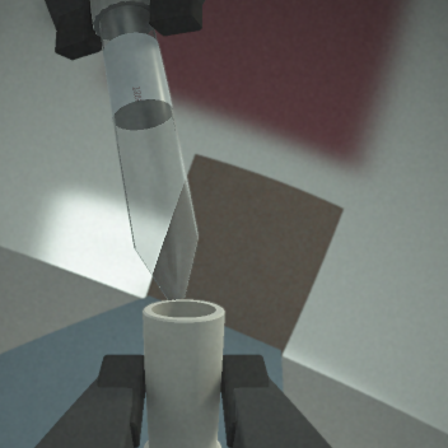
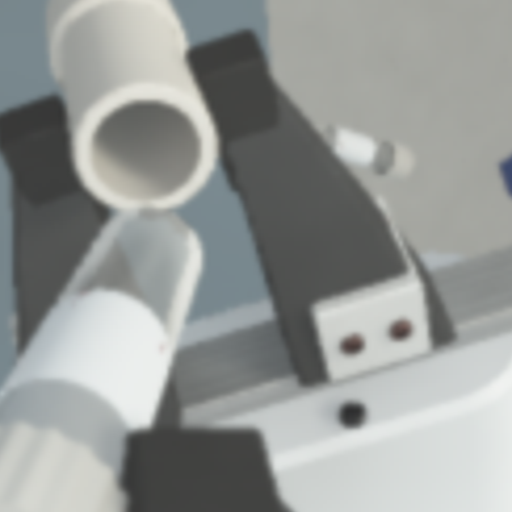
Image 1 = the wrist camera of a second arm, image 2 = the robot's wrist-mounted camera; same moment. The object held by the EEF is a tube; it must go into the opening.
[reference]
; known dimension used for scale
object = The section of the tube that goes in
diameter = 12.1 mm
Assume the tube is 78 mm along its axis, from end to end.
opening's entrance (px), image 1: (183, 308)
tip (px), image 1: (176, 299)
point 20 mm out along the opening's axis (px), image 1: (184, 212)
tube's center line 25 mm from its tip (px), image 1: (153, 173)
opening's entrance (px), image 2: (145, 151)
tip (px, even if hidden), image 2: (161, 229)
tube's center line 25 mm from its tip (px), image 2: (128, 300)
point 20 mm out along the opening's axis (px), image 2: (166, 226)
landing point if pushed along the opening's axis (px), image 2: (157, 214)
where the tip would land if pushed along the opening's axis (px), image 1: (176, 320)

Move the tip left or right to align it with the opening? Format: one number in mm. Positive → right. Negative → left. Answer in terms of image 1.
1.4

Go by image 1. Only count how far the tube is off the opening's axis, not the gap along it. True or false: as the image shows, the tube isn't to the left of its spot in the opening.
False

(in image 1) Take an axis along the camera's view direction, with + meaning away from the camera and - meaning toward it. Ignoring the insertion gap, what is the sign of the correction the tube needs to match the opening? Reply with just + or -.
+

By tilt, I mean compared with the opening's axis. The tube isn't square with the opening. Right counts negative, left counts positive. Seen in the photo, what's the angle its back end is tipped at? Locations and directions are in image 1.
10.2°

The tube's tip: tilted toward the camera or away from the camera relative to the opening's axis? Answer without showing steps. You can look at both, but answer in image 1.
toward
